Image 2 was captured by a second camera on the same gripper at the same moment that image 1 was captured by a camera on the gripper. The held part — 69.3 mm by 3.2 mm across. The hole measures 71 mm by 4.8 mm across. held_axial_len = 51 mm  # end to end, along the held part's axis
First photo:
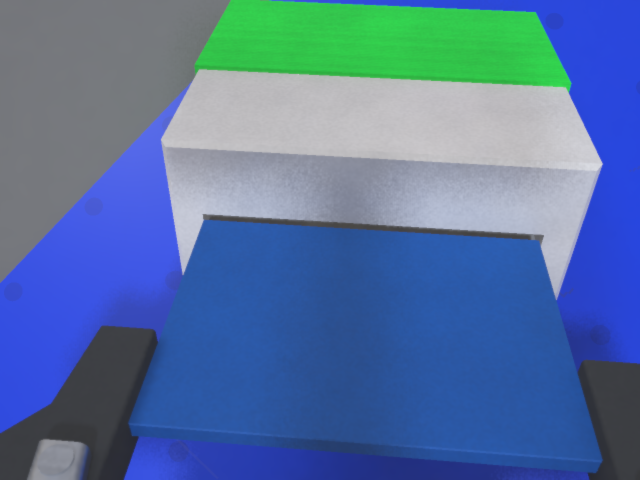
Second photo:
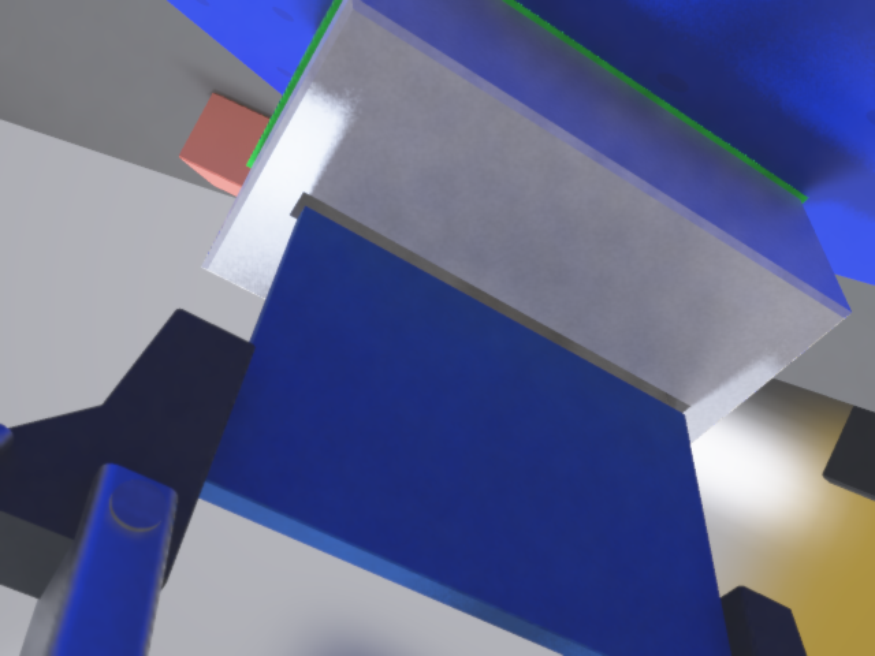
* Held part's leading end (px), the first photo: (368, 235)
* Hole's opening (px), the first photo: (370, 233)
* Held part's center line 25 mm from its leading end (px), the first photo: (365, 322)
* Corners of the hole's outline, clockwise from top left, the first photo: (202, 214), (544, 234), (539, 252), (204, 231)
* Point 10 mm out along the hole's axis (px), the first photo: (369, 264)
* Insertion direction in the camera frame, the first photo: [0.08, -0.62, 0.78]
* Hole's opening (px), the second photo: (502, 316)
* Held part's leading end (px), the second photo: (503, 323)
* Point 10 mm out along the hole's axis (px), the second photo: (500, 359)
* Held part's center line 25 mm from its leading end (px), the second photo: (498, 442)
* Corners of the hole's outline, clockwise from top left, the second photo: (303, 191), (690, 406), (671, 423), (288, 215)
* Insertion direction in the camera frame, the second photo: [0.08, -0.62, 0.78]
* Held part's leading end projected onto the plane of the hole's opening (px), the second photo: (503, 318)
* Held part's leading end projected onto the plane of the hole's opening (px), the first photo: (368, 232)
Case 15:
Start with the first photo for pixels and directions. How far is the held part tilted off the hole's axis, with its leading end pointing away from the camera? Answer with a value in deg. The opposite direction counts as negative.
0
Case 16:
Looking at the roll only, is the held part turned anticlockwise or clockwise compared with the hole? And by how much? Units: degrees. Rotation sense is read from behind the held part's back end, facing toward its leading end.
0°
